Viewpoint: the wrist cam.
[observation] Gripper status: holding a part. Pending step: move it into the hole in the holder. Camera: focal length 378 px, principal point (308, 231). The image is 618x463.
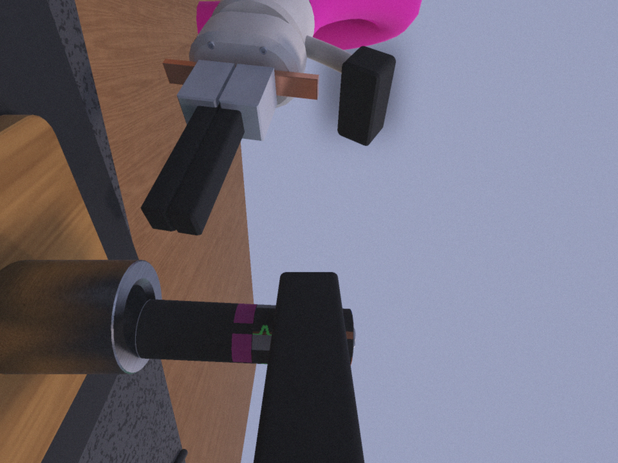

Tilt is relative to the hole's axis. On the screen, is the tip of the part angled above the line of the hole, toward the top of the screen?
Yes
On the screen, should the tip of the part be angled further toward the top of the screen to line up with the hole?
No
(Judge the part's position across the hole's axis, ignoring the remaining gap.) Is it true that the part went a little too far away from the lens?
Yes
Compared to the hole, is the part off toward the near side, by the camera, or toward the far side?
Toward the far side, 3.6 mm.
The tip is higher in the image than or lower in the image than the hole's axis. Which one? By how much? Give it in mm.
4.0 mm lower
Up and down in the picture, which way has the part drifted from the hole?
Down
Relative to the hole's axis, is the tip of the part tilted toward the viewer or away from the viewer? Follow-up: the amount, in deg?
2° toward
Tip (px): (146, 328)
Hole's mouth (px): (141, 315)
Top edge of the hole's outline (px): (144, 284)
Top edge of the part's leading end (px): (150, 299)
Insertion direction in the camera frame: [-1.00, 0.00, 0.00]
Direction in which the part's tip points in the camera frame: [-1.00, -0.05, -0.02]
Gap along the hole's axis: 0.6 mm
